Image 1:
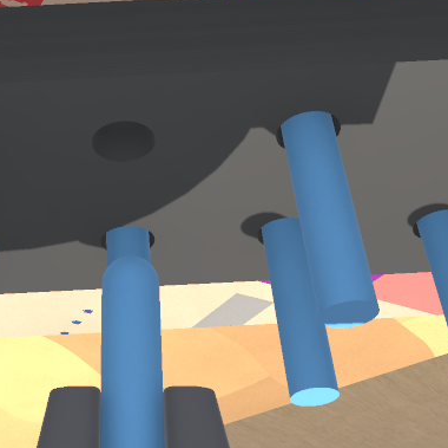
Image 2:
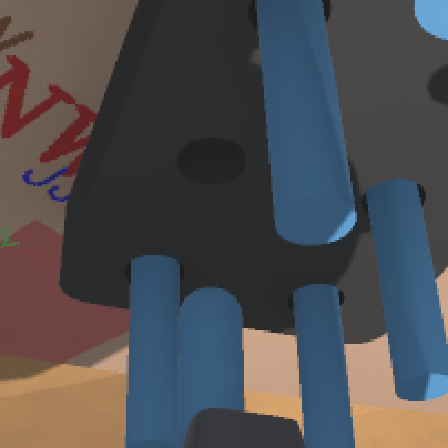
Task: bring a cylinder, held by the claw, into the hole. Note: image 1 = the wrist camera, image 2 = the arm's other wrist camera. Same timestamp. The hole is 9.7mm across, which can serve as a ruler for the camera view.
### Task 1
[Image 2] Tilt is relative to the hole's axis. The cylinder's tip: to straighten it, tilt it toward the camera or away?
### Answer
Away, by 2.0°.
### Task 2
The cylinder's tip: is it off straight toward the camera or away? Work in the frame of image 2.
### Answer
Toward, by 2.0°.
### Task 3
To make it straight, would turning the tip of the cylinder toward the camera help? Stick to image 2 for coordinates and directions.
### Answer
No
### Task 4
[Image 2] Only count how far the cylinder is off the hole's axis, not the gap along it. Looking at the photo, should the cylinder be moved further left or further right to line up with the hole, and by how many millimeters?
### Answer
Further right, 0.6 mm
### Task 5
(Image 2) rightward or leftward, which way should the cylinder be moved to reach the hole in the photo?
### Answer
rightward
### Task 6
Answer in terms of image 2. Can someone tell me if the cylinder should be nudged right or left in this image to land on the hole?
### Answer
It should be nudged right.
